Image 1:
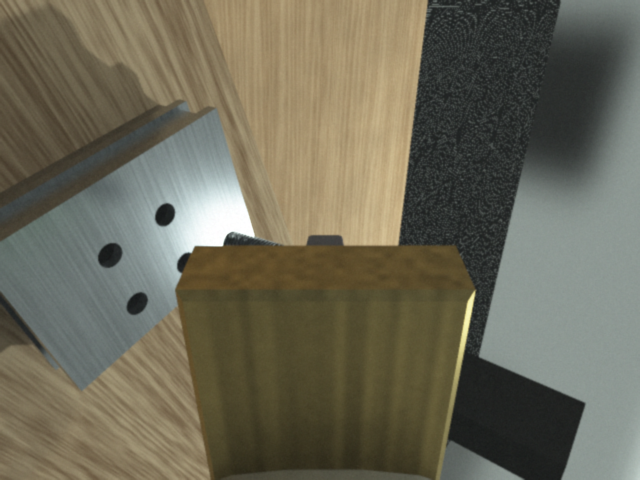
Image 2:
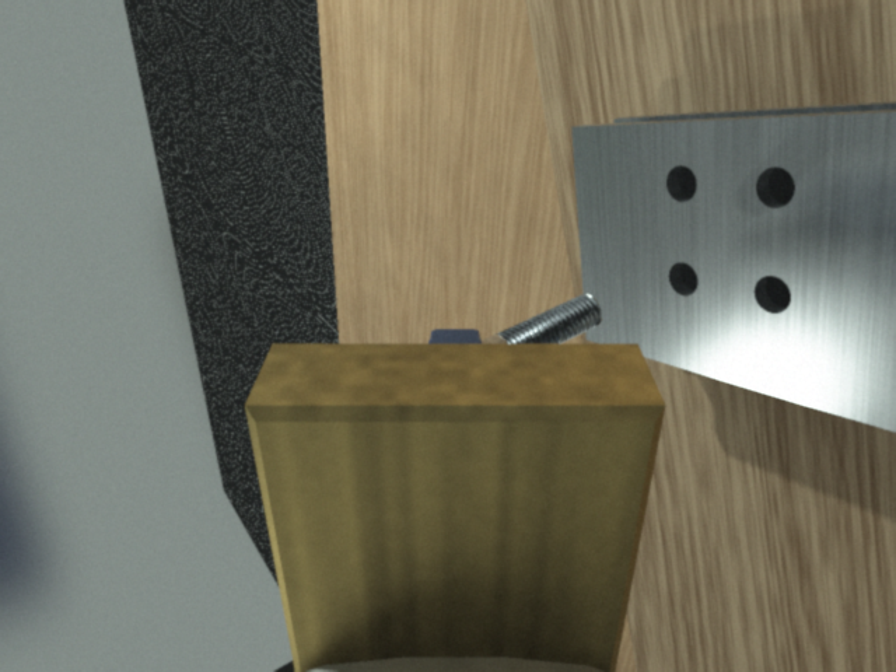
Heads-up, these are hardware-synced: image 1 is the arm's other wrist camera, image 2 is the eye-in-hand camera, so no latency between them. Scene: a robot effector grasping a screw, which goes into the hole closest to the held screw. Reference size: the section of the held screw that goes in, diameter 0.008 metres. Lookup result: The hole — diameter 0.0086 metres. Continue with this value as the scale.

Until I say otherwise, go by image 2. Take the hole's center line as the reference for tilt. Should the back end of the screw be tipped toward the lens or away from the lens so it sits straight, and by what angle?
Toward the lens, 4°
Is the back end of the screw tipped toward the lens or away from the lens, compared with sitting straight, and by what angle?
Away from the lens, 4°
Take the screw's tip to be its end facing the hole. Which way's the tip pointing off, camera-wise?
Toward the camera.
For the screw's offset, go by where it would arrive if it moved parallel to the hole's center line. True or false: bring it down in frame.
True
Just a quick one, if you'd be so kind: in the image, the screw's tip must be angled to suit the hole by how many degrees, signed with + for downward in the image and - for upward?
+3°
